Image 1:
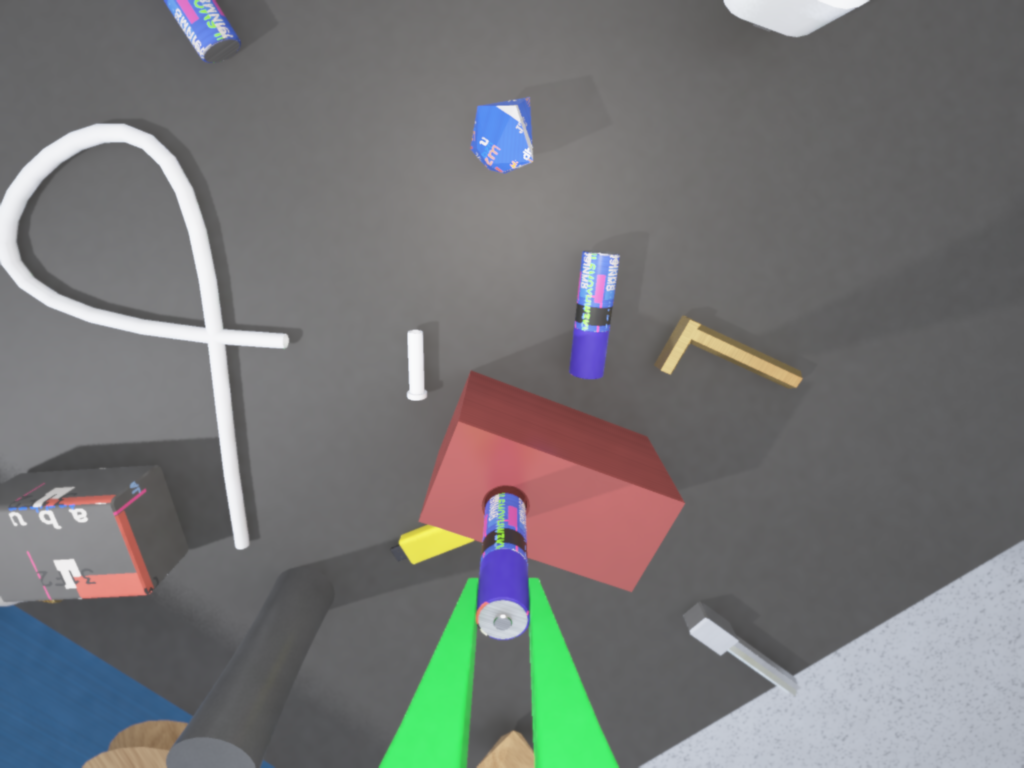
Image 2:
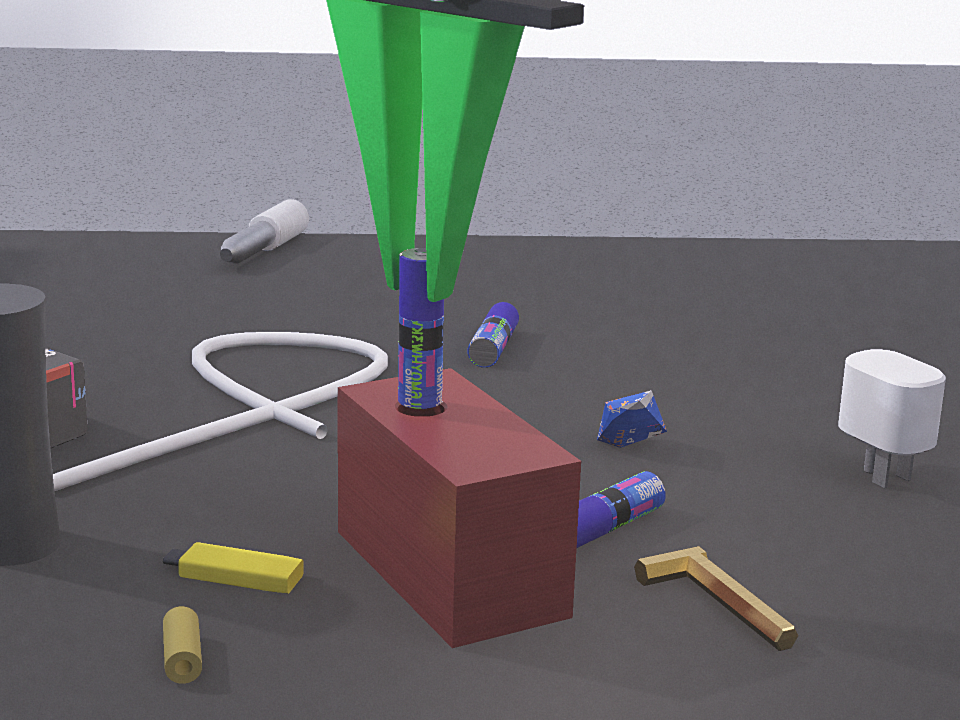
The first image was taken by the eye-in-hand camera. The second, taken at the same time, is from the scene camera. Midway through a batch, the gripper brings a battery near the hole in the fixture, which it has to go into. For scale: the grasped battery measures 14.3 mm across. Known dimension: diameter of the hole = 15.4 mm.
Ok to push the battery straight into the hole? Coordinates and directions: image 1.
Yes. It's lined up and straight, so push it straight in.
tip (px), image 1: [505, 510]
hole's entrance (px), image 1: [505, 506]
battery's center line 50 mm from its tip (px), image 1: [502, 620]
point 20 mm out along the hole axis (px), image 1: [505, 541]
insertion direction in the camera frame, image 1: [0.00, -0.34, 0.94]
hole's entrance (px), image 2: [421, 406]
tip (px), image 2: [420, 401]
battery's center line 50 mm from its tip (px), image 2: [422, 253]
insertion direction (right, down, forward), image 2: [-0.03, 0.94, 0.35]
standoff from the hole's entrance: 1.9 mm
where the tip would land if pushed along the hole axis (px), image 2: [419, 406]
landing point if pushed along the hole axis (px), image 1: [505, 507]
